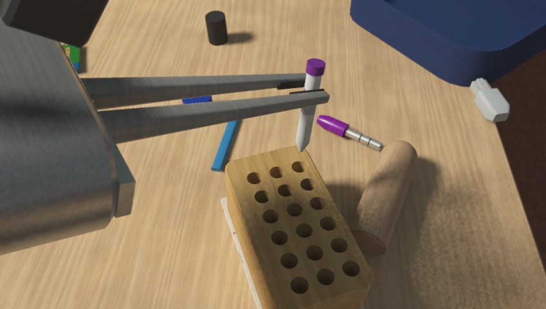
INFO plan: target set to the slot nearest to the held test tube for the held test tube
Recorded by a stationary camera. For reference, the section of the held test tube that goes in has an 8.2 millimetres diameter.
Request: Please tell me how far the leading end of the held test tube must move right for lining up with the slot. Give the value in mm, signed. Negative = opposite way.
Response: 0.2

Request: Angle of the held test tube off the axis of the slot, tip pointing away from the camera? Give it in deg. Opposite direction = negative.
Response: -9.6

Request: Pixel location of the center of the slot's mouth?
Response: [299, 166]

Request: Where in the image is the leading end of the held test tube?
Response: [300, 151]

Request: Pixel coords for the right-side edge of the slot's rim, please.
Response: [306, 167]

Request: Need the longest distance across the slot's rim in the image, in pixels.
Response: 15 px

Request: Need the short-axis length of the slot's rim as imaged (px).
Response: 11 px

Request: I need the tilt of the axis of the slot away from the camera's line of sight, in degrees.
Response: 40.3°

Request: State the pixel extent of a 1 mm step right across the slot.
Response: 1.6

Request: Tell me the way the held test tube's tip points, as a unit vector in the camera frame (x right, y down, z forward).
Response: [-0.10, 0.77, 0.63]

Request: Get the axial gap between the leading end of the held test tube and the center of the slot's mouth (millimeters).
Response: 13.7 mm

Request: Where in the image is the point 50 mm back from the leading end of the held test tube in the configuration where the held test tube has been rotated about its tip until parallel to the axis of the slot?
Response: [309, 86]

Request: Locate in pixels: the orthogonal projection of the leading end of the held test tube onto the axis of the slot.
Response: [300, 152]

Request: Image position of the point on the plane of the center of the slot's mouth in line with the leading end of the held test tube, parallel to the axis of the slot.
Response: [298, 165]

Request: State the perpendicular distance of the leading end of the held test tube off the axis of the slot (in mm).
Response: 0.7 mm
